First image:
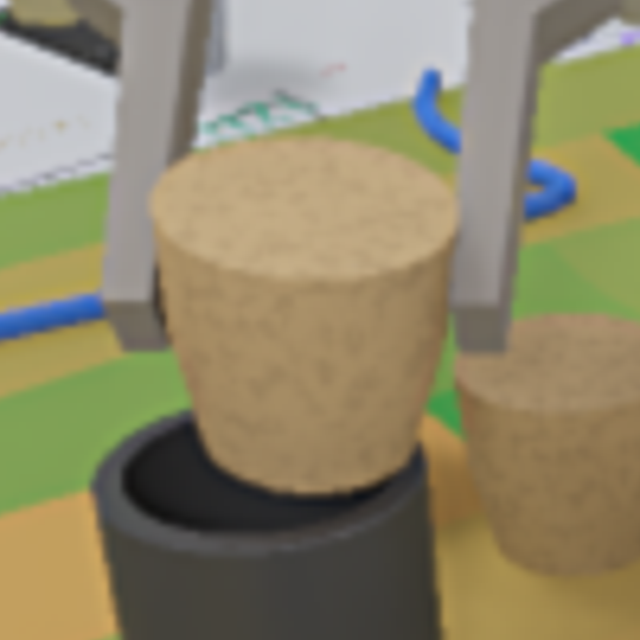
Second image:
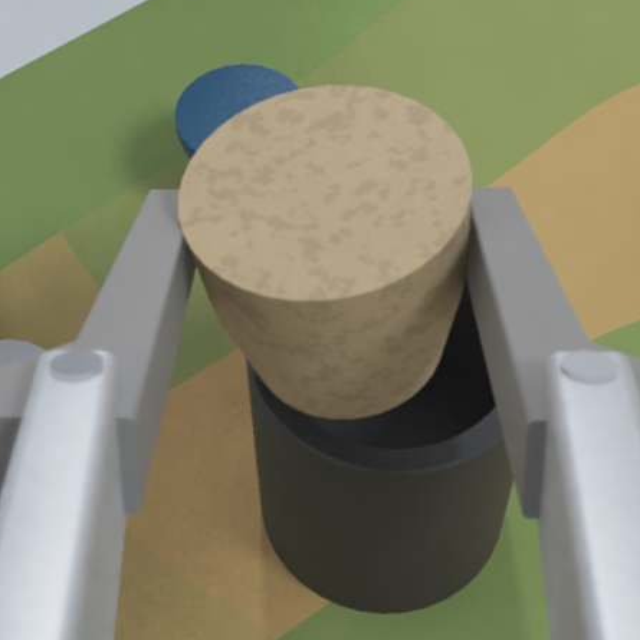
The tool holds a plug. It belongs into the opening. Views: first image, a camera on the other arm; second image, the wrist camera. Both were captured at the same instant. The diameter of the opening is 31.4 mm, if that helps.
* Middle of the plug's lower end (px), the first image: (310, 434)
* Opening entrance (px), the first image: (260, 467)
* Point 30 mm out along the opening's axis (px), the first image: (225, 216)
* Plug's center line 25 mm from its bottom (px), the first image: (306, 234)
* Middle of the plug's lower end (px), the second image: (347, 340)
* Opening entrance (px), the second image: (392, 340)
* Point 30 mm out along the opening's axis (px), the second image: (403, 194)
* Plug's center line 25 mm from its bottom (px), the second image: (325, 206)
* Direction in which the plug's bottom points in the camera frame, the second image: [0.17, 0.63, 0.76]
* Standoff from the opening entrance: 3 mm
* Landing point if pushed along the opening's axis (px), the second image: (347, 353)
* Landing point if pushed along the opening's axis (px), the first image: (313, 459)
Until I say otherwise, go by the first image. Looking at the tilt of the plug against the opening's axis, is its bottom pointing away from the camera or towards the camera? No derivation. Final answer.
Away
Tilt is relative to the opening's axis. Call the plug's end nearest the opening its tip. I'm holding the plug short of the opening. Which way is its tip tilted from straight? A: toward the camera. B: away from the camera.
B
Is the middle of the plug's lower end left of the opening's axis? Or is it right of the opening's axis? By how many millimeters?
Right, 6 mm
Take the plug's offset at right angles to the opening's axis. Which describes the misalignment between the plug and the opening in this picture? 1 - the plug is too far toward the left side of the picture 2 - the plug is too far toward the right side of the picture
2
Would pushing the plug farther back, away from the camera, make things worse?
Yes
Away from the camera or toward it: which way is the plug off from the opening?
away
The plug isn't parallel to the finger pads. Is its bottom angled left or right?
Left
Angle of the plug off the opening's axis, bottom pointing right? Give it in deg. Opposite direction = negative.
-5.0
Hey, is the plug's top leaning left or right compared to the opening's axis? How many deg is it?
Right, 5.0°
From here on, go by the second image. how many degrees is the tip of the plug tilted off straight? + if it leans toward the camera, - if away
+4.1°
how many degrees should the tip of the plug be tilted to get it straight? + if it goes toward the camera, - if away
-4.1°
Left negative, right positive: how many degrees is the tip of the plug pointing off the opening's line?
6.4°
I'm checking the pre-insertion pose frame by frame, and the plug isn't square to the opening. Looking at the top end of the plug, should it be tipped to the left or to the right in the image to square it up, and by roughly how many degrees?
To the right, about 6.4°
